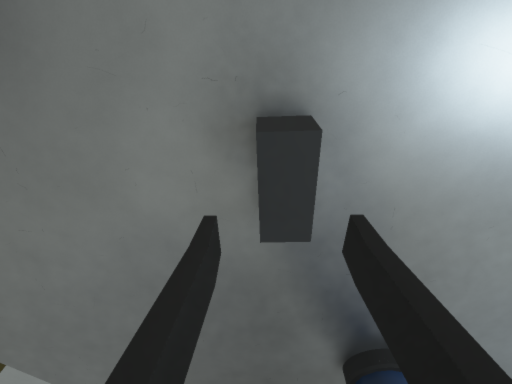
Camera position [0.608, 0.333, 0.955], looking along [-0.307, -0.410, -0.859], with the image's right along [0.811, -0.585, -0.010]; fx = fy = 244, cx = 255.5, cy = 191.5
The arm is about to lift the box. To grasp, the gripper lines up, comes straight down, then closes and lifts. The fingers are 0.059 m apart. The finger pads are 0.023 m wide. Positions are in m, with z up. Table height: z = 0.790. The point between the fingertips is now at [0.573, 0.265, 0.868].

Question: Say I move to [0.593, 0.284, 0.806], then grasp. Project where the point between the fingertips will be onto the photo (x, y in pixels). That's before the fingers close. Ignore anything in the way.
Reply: [285, 136]

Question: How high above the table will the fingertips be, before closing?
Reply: 0.016 m

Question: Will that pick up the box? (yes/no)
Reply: yes

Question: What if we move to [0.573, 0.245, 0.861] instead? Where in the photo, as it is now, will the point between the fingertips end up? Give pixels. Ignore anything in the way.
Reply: [302, 250]

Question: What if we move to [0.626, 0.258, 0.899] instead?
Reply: [452, 240]
